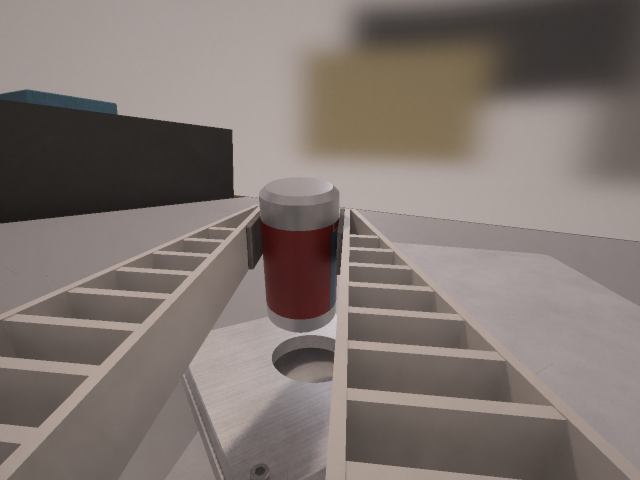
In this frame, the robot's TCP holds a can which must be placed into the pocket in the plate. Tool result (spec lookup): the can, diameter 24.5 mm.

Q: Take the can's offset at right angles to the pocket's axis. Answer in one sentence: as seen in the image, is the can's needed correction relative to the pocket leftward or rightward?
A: Its needed correction is rightward.

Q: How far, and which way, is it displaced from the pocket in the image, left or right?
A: 5 mm left

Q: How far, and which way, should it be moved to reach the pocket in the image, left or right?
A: 5 mm right

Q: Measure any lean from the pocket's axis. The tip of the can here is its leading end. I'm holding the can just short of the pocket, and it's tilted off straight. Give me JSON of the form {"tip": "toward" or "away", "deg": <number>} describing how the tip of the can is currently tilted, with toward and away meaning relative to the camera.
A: {"tip": "away", "deg": 12}

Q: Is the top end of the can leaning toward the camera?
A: Yes

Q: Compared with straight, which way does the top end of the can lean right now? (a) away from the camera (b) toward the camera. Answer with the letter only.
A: b

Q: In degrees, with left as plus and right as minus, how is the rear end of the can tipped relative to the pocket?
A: +2°

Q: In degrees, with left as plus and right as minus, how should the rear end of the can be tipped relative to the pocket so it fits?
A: -2°

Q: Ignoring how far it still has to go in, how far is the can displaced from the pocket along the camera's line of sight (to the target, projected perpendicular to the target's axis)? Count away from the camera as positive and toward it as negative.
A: +2 mm
